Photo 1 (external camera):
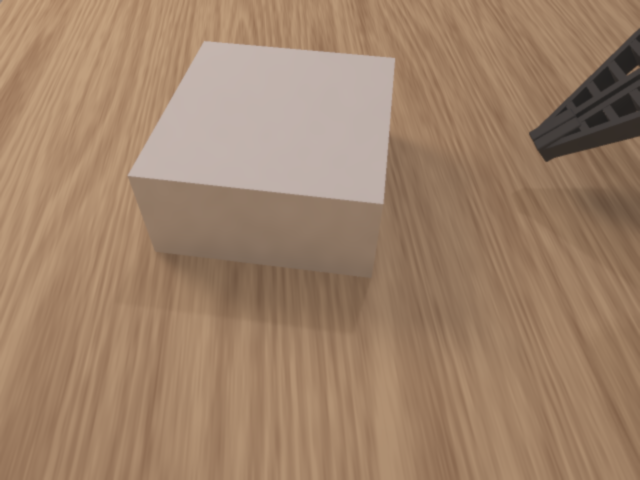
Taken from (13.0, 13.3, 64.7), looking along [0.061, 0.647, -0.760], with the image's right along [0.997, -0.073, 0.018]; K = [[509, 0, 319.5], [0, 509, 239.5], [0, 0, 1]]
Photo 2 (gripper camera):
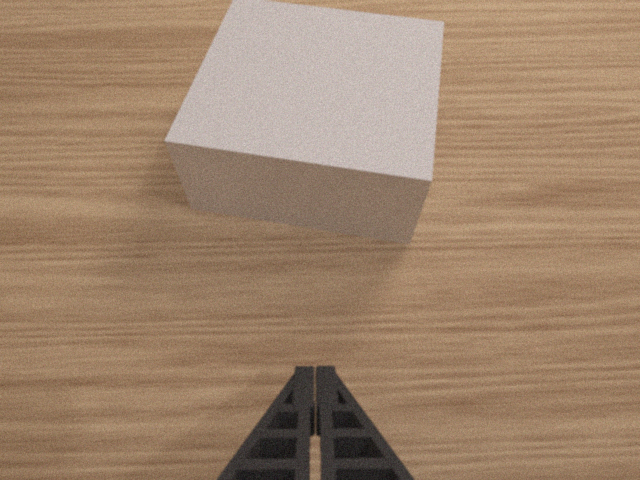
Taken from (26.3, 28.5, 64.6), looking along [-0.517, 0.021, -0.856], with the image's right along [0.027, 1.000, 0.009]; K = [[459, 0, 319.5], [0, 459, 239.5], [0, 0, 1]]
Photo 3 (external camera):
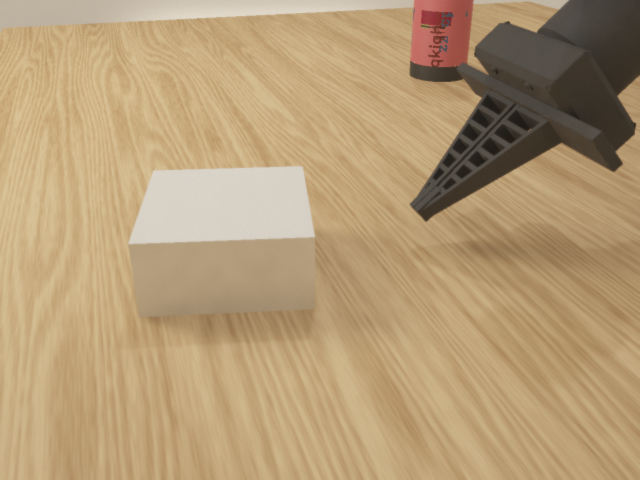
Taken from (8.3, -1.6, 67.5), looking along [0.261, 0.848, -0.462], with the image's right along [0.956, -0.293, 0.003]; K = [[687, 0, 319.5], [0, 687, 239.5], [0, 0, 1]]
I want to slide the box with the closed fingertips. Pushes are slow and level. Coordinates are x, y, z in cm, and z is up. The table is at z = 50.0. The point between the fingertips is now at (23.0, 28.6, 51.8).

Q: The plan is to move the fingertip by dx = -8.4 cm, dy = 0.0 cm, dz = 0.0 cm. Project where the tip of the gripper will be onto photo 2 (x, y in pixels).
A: (309, 149)

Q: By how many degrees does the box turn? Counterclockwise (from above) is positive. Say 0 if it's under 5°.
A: 0
